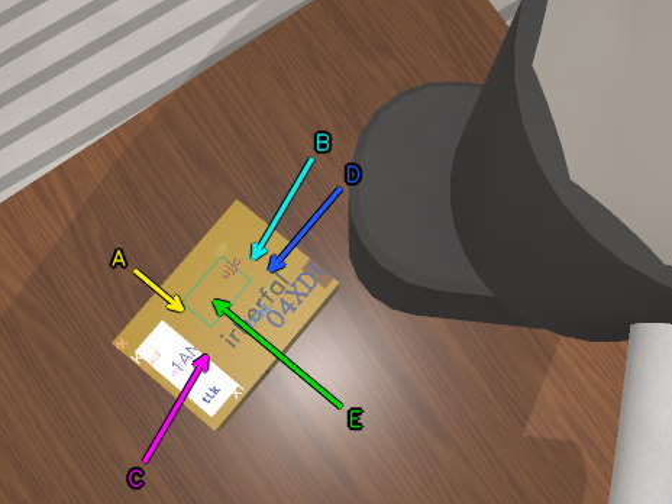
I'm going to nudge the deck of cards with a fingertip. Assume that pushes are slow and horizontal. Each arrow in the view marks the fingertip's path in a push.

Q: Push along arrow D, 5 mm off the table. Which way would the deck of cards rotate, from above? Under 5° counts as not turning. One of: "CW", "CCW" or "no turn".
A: no turn
